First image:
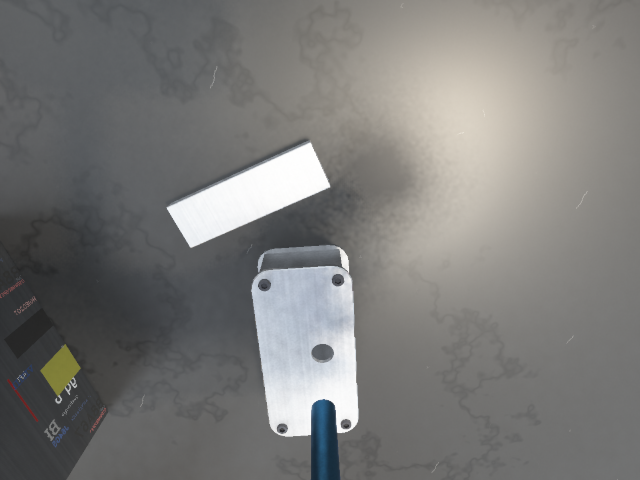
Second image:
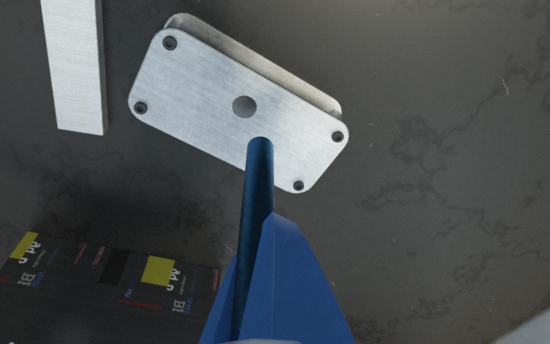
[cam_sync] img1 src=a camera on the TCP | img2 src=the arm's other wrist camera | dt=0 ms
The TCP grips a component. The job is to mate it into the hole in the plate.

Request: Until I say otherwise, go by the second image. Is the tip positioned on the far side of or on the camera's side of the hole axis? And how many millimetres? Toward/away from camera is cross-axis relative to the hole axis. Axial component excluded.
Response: far side, 3.7 mm
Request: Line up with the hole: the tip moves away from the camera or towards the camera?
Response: towards
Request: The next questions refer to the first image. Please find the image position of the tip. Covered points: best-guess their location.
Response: [323, 408]
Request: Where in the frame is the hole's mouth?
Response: [322, 353]
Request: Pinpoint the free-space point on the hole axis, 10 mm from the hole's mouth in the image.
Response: [323, 370]
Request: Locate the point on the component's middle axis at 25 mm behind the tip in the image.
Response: [325, 472]
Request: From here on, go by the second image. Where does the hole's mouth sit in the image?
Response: [244, 107]
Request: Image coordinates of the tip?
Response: [260, 147]
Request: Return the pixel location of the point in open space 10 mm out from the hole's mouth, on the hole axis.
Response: [242, 119]
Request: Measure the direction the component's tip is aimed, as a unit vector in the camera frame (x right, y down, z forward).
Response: [-0.01, -0.57, 0.82]
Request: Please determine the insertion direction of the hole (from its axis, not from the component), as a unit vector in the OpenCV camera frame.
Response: [-0.01, -0.57, 0.82]
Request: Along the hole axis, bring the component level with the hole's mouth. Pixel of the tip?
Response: [261, 118]
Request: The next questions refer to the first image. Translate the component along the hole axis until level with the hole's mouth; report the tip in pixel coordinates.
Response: [322, 369]
